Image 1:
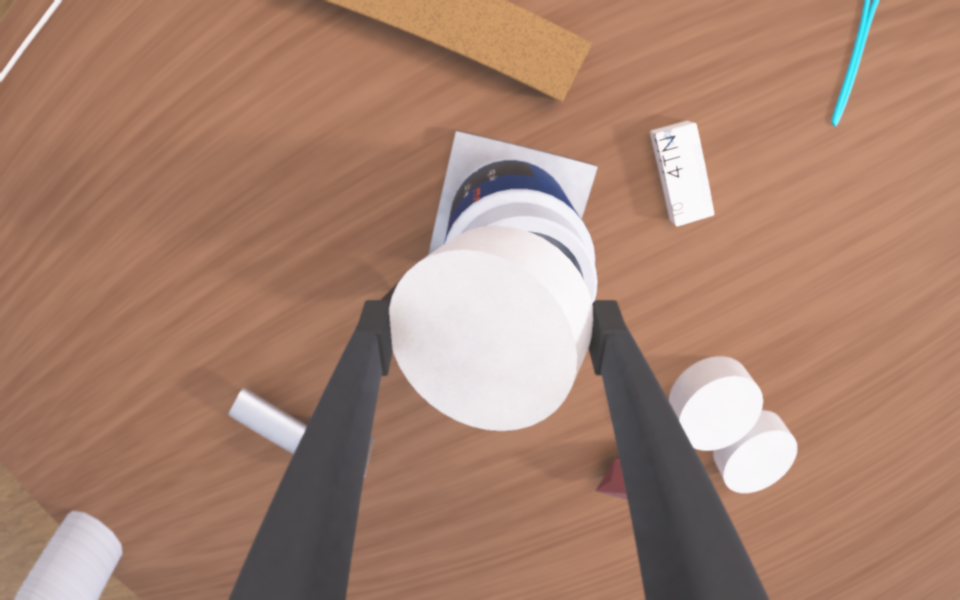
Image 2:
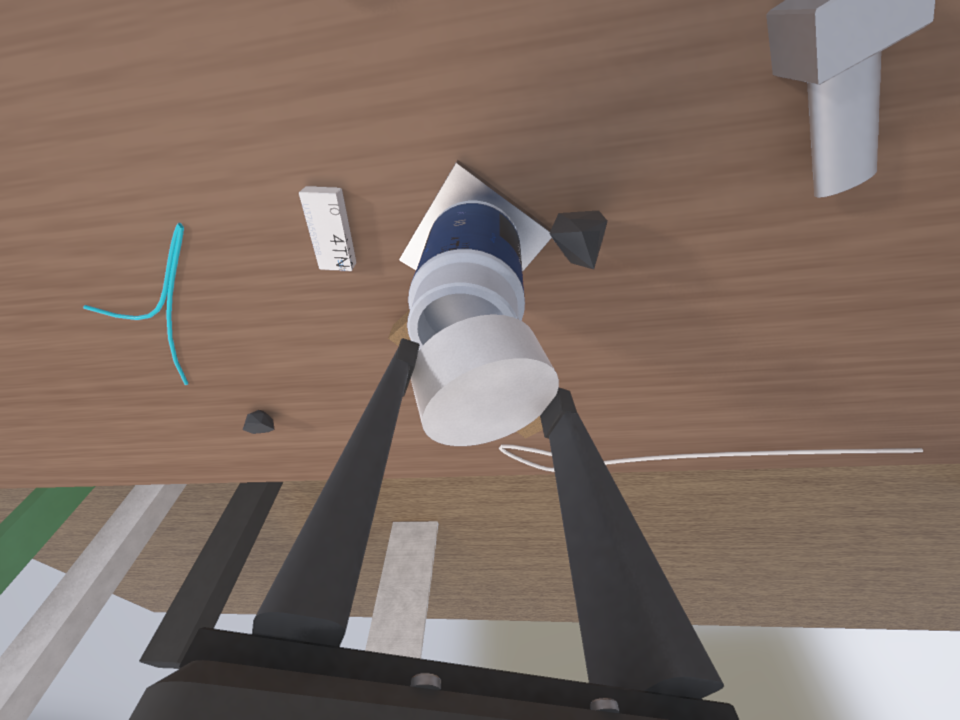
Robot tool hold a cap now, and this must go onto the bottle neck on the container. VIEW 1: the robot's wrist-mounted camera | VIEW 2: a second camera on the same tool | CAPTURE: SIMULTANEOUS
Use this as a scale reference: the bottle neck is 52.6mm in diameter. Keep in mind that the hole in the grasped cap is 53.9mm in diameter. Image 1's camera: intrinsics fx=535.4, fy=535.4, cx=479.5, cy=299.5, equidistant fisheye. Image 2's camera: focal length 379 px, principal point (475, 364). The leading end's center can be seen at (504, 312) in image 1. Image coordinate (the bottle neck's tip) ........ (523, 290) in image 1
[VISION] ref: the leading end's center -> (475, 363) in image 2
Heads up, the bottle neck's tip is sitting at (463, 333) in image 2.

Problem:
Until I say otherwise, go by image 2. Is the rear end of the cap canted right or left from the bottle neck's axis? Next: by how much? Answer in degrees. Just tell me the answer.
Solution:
21° right

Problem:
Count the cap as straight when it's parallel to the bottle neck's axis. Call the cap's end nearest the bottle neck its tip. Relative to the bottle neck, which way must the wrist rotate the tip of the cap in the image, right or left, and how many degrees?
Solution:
Right, 21 degrees

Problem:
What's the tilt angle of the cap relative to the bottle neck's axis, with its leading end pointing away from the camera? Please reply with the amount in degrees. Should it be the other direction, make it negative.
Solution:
-6

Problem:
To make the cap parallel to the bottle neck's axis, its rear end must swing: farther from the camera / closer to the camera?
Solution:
closer

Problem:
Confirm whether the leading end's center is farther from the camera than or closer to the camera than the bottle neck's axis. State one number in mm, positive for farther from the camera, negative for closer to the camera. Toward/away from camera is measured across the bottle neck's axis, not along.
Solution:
2.2

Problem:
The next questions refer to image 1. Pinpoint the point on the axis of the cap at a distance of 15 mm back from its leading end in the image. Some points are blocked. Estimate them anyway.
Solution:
(487, 333)

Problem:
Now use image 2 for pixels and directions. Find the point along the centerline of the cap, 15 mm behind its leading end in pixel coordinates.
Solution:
(485, 390)

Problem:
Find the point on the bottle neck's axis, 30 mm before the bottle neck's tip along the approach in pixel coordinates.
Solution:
(457, 377)

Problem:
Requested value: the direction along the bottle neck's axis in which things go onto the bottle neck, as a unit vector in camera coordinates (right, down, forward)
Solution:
[0.05, -0.67, 0.74]

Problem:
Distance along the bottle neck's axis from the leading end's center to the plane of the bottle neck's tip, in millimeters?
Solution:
18.1 mm

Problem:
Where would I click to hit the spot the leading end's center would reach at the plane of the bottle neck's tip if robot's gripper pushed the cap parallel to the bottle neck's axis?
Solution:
(477, 338)

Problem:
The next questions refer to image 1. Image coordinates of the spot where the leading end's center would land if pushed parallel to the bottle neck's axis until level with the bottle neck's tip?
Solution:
(502, 289)
